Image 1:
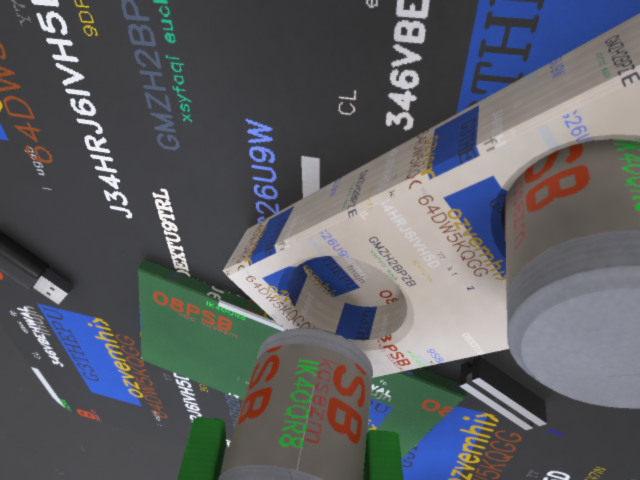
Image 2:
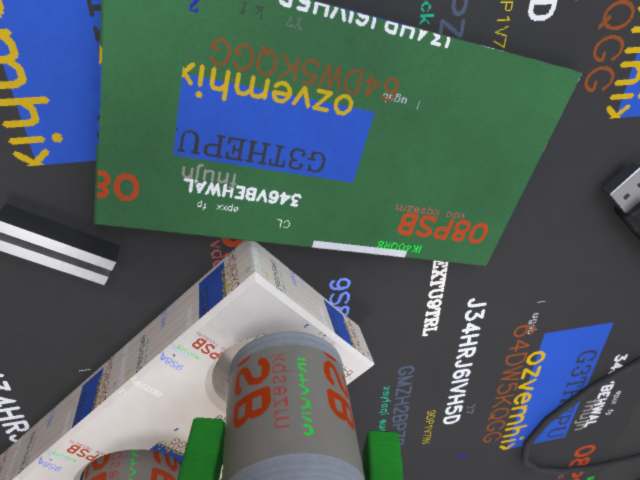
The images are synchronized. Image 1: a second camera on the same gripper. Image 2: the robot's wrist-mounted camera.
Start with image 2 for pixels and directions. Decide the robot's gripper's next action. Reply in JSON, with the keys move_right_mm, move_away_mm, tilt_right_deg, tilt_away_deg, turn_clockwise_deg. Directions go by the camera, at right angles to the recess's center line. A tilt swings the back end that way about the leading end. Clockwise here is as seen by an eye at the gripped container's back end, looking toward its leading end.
{"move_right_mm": -6.1, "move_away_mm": 13.0, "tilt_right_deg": 6, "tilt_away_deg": -1, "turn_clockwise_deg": 0}
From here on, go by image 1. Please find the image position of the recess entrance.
(343, 306)
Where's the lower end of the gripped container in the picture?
(316, 359)
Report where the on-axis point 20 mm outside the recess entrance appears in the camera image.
(323, 371)
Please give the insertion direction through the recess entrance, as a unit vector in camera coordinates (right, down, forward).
[0.28, -0.64, 0.71]
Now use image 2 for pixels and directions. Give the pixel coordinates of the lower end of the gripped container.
(286, 366)
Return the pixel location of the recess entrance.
(266, 379)
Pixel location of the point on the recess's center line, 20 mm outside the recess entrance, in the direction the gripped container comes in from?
(275, 436)
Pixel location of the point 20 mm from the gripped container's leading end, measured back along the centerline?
(290, 431)
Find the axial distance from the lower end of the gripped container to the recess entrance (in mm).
8.8
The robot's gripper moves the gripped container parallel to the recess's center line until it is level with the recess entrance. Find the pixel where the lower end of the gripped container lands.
(281, 344)
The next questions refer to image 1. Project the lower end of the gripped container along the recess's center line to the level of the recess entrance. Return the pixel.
(324, 333)
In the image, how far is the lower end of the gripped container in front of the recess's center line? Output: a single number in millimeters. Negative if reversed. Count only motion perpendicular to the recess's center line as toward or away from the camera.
-14.2
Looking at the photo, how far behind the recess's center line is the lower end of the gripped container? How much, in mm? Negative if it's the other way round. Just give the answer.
14.2
